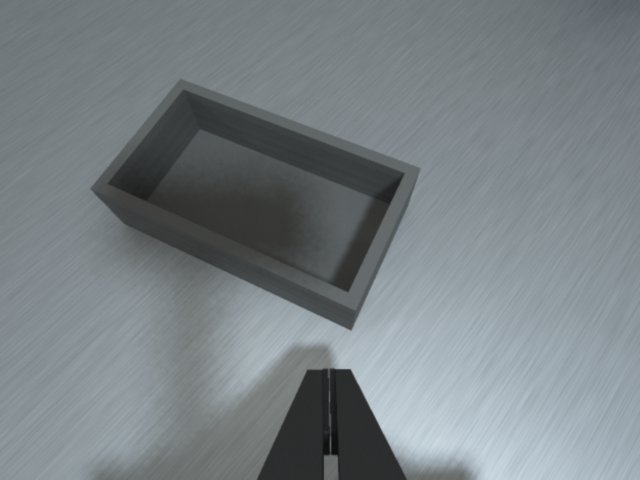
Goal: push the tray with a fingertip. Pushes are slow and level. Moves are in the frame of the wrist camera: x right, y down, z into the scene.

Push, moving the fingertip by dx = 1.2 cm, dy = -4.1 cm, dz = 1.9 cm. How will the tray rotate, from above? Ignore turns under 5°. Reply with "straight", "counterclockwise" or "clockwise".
counterclockwise

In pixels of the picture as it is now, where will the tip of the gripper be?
[366, 232]

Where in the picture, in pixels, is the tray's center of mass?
[262, 202]
